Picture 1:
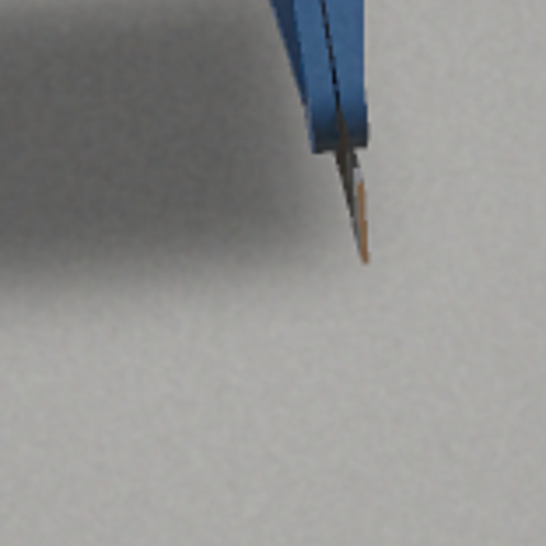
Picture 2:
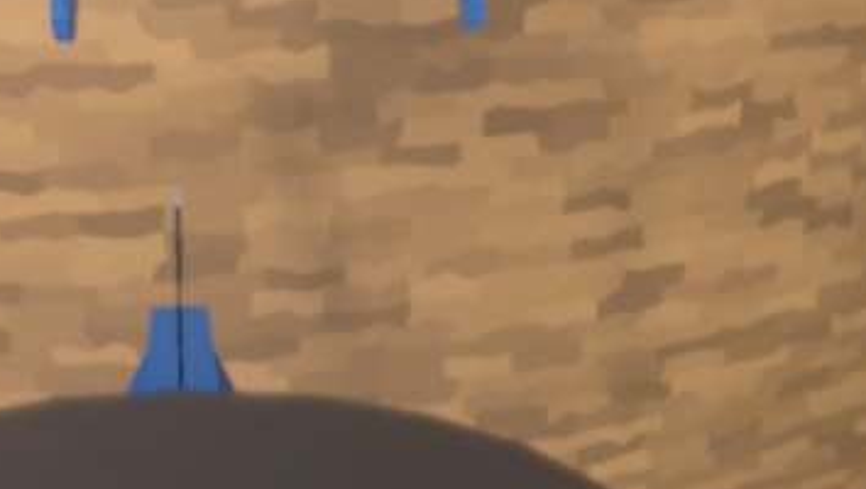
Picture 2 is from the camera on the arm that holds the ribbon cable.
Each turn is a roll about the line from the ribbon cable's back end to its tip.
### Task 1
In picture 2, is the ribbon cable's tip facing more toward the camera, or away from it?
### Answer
Away
